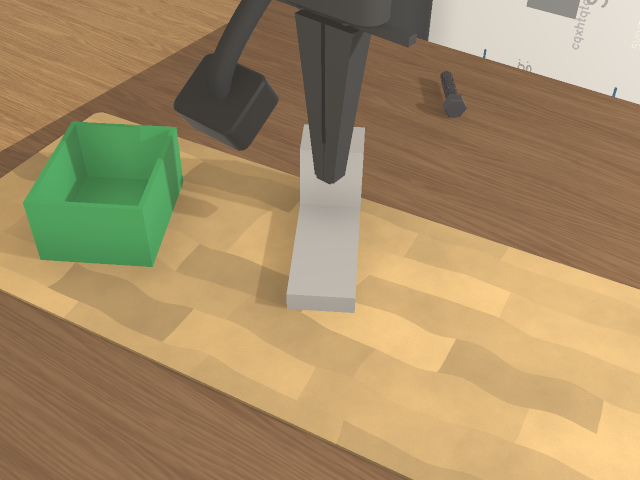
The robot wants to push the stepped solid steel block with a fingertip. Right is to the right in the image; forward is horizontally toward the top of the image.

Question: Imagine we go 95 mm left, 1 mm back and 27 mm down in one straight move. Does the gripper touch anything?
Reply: No.
